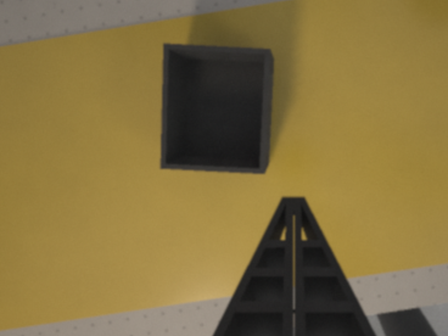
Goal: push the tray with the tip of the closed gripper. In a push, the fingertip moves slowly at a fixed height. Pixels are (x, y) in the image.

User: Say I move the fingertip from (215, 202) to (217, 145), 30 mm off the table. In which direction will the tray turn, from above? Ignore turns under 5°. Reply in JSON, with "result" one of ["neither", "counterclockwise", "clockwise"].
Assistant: {"result": "neither"}
